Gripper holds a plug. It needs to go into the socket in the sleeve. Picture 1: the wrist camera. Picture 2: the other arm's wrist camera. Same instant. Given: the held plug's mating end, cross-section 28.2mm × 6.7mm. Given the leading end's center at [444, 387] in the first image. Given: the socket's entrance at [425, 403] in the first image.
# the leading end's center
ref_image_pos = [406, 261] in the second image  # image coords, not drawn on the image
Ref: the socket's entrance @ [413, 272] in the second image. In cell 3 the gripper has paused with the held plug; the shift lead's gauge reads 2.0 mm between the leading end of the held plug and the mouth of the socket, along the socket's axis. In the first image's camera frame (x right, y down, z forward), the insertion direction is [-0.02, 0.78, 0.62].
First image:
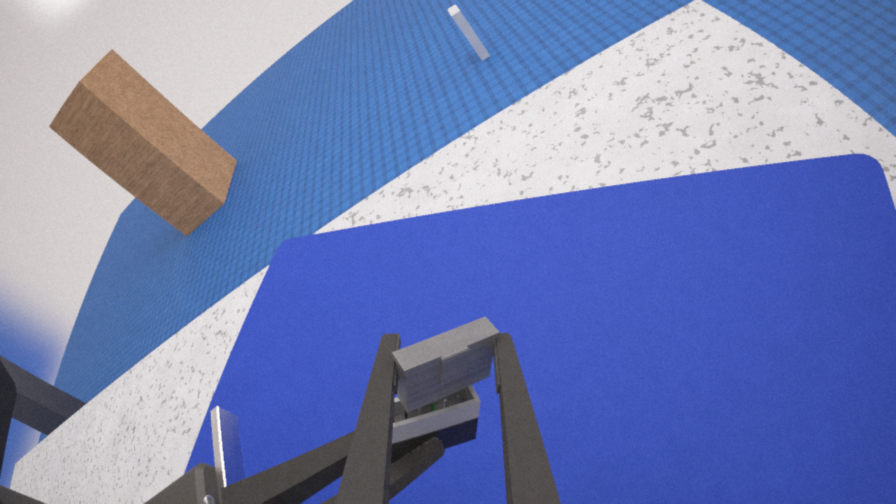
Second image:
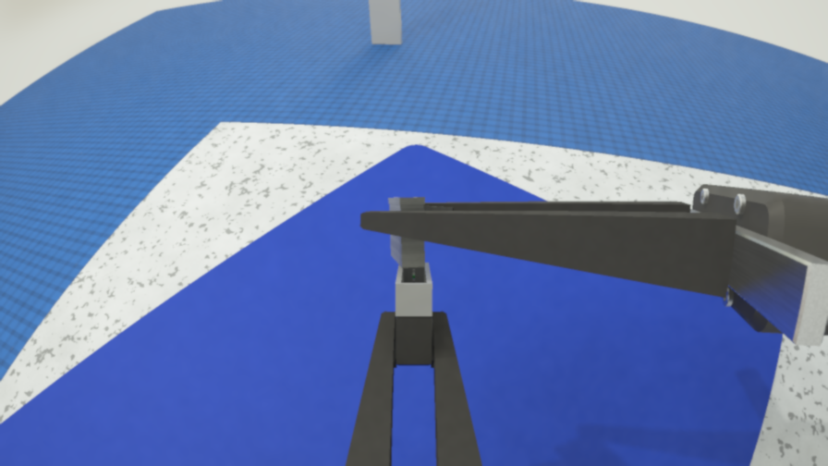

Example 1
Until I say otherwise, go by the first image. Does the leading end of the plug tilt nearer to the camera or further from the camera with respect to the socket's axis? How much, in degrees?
Nearer, 2°

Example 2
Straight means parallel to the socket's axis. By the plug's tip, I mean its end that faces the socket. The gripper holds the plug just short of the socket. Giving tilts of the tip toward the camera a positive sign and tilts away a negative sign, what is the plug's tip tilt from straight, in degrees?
+2°

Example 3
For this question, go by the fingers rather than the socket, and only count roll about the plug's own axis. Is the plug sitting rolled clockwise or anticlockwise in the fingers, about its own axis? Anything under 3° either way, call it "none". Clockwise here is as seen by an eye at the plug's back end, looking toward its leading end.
Anticlockwise

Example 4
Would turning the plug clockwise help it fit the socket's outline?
Yes.

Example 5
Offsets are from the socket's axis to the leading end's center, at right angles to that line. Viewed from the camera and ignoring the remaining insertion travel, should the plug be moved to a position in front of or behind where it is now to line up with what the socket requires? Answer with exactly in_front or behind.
in_front

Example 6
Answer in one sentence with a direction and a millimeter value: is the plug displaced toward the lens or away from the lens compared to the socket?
It is displaced 5 mm away from the lens.
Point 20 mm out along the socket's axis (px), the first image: [424, 362]
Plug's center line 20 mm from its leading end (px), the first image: [447, 342]
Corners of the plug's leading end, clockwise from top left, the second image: [390, 256], [410, 255], [425, 267], [401, 268]
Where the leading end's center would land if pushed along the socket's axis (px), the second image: [406, 267]
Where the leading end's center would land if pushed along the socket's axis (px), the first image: [444, 391]

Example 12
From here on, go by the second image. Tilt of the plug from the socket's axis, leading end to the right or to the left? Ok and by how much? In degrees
Right, 1°

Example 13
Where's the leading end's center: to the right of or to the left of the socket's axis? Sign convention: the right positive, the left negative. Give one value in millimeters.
-2
